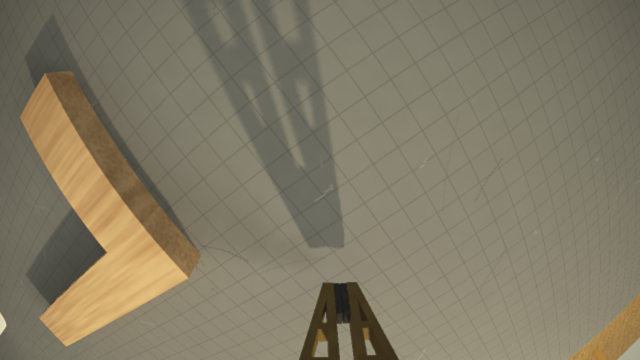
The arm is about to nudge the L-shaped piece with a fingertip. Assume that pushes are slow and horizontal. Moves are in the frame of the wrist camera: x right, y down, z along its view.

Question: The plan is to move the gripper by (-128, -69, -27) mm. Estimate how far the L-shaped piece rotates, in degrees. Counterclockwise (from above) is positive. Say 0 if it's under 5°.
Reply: 18
